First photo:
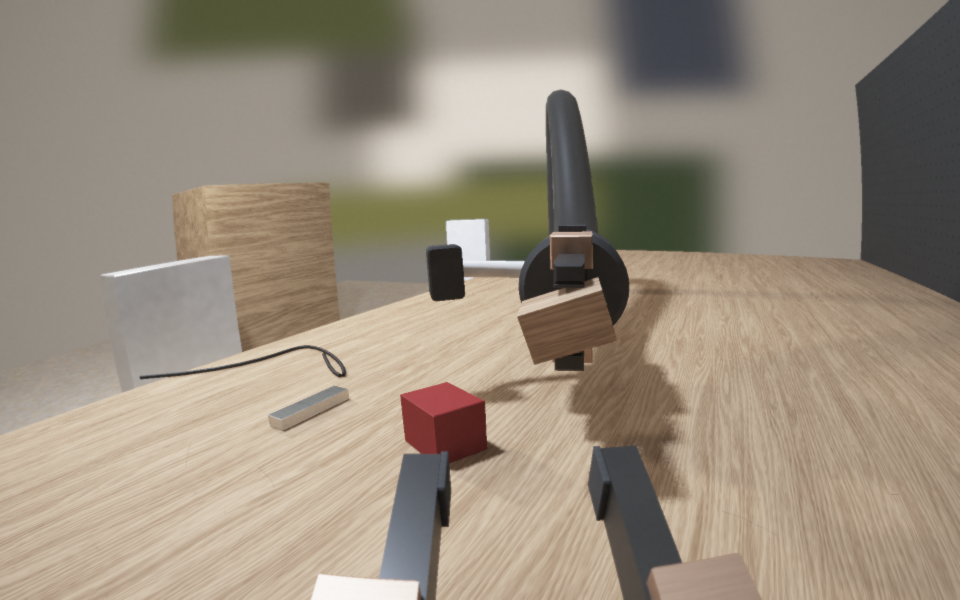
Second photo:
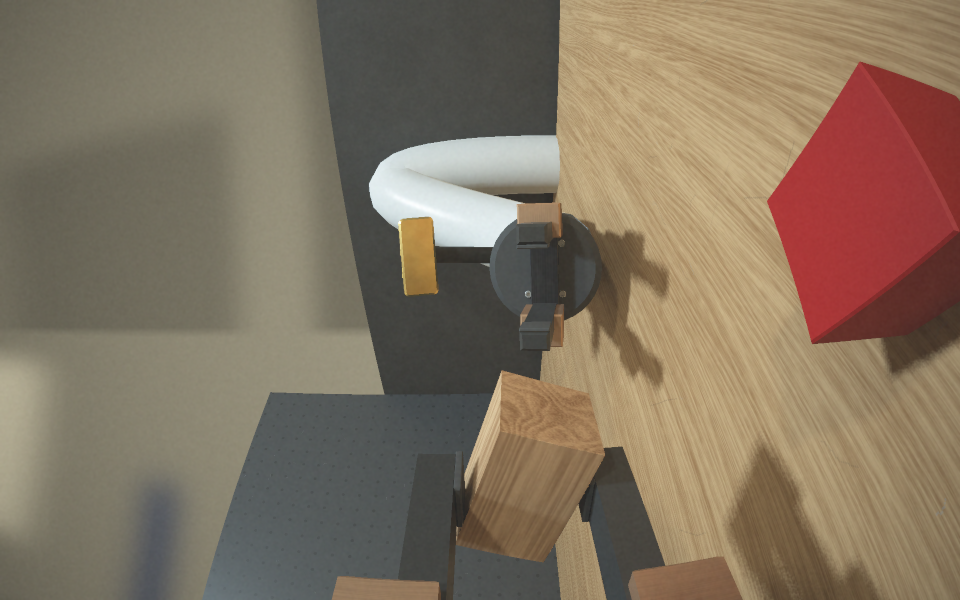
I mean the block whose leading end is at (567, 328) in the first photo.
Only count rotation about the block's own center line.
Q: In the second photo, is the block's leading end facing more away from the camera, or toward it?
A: away

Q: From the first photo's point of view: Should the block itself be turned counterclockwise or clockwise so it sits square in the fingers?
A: clockwise

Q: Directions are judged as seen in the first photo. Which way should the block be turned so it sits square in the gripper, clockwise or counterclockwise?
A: clockwise
